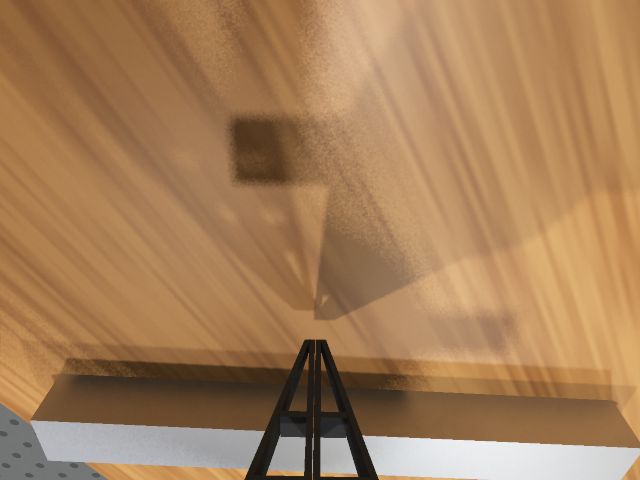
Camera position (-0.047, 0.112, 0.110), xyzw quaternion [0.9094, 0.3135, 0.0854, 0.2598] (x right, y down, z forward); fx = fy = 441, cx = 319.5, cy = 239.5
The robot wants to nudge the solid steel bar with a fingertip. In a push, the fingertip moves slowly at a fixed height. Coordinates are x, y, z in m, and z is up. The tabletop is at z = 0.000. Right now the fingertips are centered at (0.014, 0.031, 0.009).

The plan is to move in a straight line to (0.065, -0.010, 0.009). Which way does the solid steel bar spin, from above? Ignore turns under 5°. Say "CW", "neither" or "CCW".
neither
